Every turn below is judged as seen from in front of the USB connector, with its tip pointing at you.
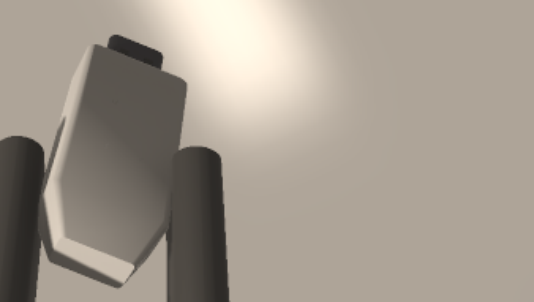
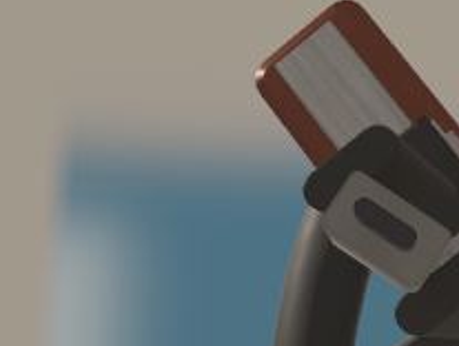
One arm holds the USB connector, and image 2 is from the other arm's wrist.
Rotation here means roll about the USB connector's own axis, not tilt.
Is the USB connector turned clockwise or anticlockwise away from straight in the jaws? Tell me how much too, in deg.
Anticlockwise, 19°

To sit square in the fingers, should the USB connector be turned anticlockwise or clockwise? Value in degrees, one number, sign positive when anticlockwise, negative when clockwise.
-19
